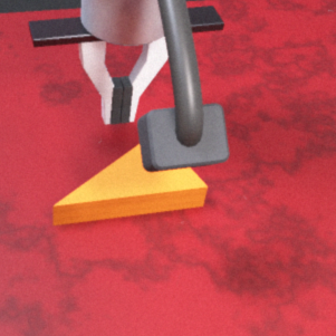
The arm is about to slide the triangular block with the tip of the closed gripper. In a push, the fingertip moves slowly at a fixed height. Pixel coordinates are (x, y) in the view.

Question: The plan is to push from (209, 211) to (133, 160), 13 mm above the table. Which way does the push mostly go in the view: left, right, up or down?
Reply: left

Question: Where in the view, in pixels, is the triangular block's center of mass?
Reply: (139, 183)

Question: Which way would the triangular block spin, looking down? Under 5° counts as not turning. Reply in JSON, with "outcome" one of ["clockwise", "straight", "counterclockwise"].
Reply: {"outcome": "counterclockwise"}
